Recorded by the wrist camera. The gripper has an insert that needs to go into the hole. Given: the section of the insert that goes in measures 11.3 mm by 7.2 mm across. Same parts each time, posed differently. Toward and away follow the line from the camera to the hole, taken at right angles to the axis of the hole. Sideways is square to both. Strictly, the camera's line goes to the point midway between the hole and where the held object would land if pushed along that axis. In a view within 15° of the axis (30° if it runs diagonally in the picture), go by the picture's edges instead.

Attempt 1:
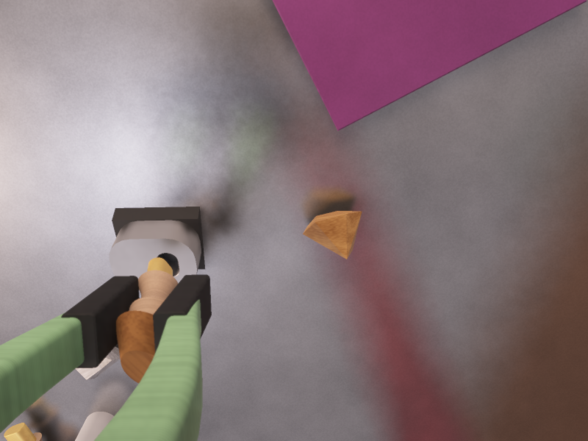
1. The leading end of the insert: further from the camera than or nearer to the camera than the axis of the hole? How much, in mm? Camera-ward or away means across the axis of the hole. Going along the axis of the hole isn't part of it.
nearer, 6.1 mm
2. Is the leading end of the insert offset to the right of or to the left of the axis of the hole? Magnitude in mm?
left, 2.5 mm

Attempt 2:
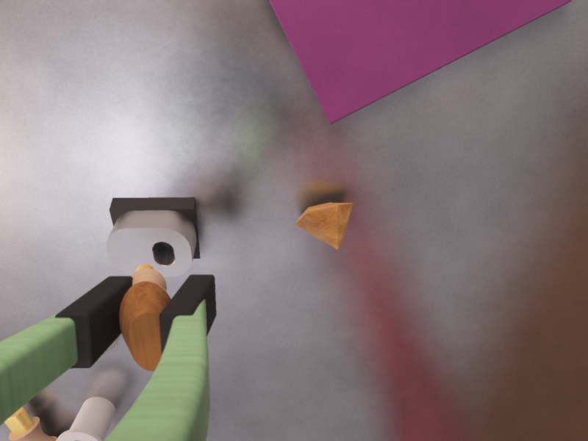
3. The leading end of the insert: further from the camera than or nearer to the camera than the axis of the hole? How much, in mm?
nearer, 0.6 mm
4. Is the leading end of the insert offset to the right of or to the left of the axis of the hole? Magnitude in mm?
left, 4.0 mm

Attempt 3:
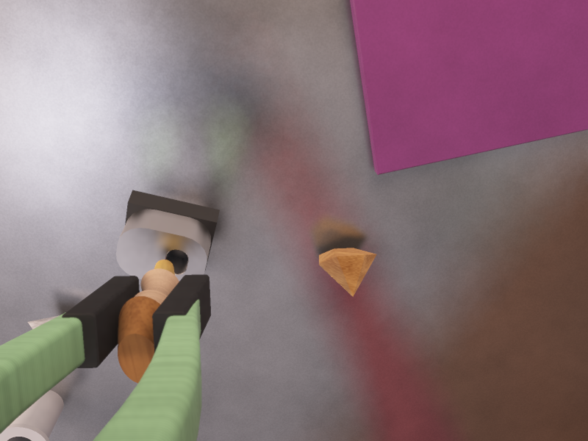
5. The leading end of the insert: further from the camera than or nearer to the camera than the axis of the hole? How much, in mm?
further, 1.8 mm
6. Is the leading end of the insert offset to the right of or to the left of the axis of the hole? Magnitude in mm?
left, 3.2 mm

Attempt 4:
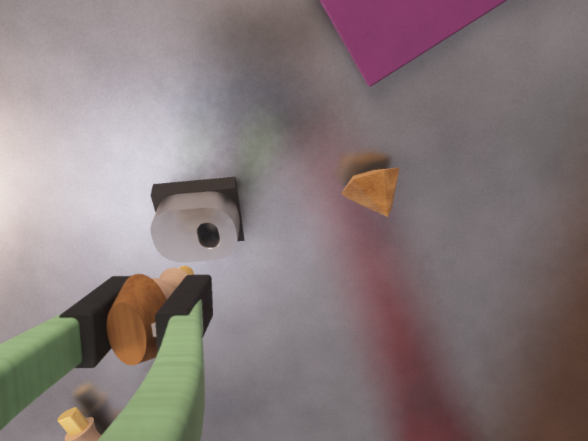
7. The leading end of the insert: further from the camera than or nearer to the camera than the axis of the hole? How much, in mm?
further, 10.9 mm
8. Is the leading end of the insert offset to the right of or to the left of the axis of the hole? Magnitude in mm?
left, 4.5 mm

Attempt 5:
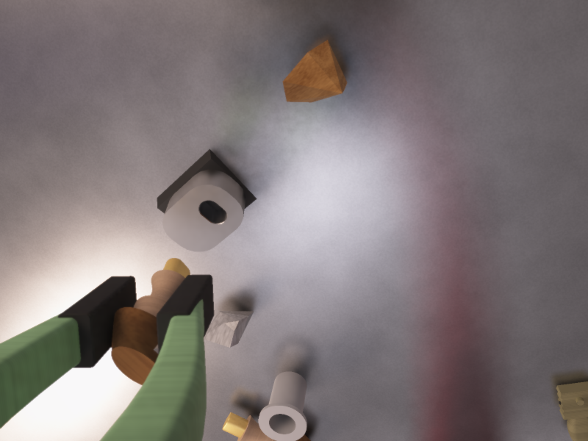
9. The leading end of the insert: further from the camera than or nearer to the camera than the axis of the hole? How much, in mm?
further, 12.8 mm
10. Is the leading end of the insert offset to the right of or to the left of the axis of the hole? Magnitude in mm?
left, 8.0 mm

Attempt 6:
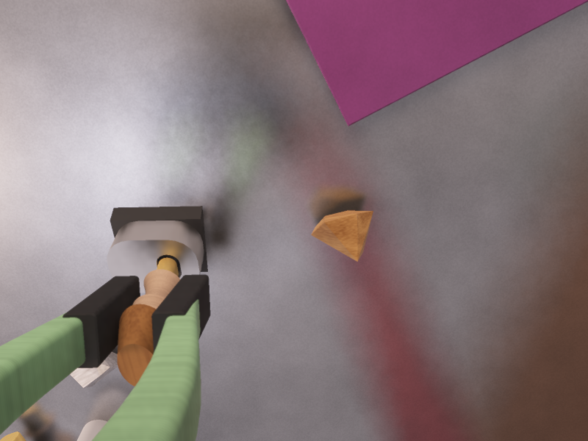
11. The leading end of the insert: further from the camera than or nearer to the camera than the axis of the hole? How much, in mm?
0.0 mm
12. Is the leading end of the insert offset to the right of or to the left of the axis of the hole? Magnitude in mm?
0.0 mm
